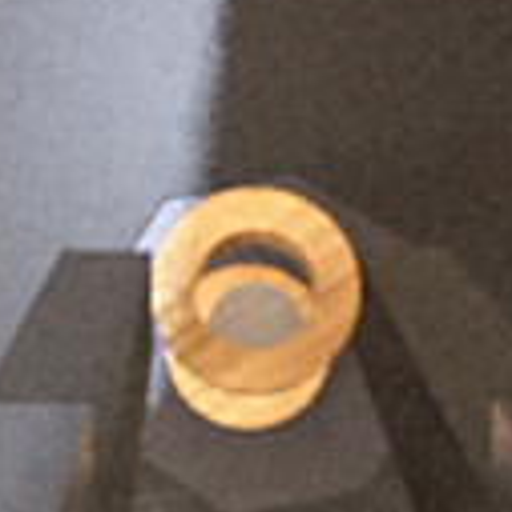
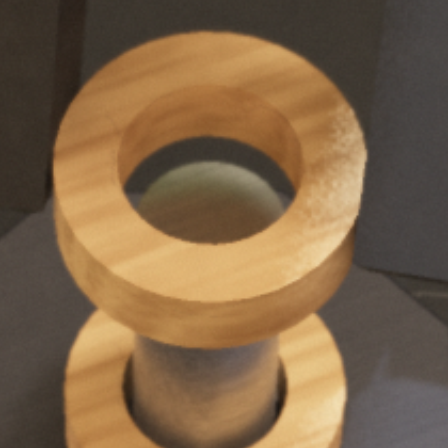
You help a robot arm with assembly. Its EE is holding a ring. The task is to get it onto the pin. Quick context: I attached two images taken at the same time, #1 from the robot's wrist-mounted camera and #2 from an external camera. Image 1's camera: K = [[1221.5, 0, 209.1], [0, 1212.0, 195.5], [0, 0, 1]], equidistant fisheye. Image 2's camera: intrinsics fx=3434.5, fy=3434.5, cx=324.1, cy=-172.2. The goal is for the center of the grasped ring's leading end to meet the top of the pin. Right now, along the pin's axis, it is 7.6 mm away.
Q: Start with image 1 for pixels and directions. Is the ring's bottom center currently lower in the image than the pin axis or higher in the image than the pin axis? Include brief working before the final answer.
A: Bottom at (253, 299), pin at (254, 329)
Gap along the axis ≈ 7.6 mm
Pushed straight on, it lands at (251, 305)
Its miss has a component of 23.6 px toward the top of the picture
Scale that way ≈ 6.67 px/mm
Offset = 23.6 / 6.67 = 3.5 mm
So: Higher
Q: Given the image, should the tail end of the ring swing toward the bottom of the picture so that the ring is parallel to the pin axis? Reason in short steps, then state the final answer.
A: Bottom at (253, 299)
10 mm back along its center line: (255, 287)
If it were straight, that would be at (256, 290)
The difference has a component of 3.3 px toward the top of the picture
At about 7.35 px/mm, that's 3.3 / 7.35 = 0.4 mm
Its tail end leans asin(0.4 / 10) = 2° that way, so its bottom points toward the bottom of the picture
So: Yes
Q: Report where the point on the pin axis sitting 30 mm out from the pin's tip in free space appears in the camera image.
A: (263, 305)
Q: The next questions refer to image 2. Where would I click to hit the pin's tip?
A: (210, 225)
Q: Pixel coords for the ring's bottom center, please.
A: (208, 213)
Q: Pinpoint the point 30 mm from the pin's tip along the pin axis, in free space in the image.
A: (216, 37)
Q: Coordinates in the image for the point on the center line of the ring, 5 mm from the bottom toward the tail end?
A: (209, 185)
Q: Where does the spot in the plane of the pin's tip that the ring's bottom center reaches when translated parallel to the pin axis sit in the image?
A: (207, 258)
